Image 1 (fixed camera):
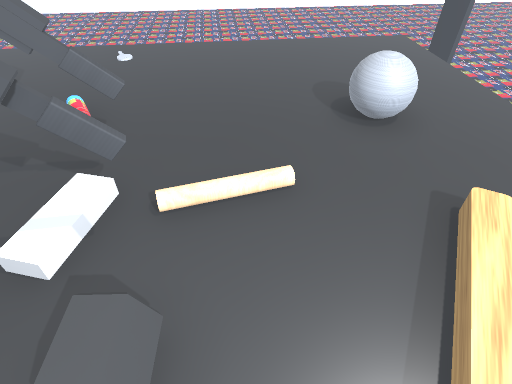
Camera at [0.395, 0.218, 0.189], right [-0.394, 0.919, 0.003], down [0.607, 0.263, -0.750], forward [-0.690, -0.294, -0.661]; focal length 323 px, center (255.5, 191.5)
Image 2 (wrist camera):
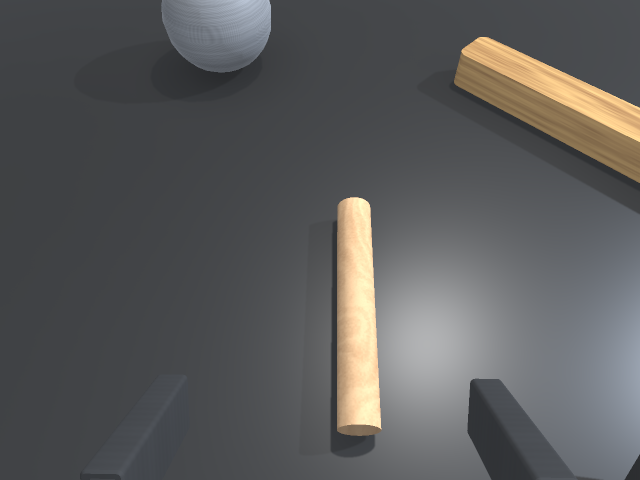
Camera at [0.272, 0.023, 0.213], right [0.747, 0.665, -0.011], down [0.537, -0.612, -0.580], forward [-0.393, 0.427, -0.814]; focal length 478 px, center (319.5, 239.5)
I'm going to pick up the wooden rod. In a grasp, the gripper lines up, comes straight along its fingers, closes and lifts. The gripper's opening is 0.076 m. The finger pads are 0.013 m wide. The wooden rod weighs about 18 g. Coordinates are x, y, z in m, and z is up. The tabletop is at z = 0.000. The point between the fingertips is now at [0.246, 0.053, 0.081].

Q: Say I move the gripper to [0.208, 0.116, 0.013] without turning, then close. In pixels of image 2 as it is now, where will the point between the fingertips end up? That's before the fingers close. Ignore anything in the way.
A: [354, 291]

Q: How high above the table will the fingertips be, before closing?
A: 0.013 m

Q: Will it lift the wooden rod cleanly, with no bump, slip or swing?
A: Yes.

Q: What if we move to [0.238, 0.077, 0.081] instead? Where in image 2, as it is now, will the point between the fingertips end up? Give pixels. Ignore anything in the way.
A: [359, 325]

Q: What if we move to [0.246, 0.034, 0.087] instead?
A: [278, 454]

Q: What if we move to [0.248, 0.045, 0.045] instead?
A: [315, 457]

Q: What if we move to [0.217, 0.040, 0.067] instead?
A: [229, 384]

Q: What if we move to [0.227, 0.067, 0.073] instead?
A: [311, 337]

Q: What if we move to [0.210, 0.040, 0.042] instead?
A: [228, 394]

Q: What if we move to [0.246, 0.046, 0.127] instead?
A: [306, 355]

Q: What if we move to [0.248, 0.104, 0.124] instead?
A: [473, 195]
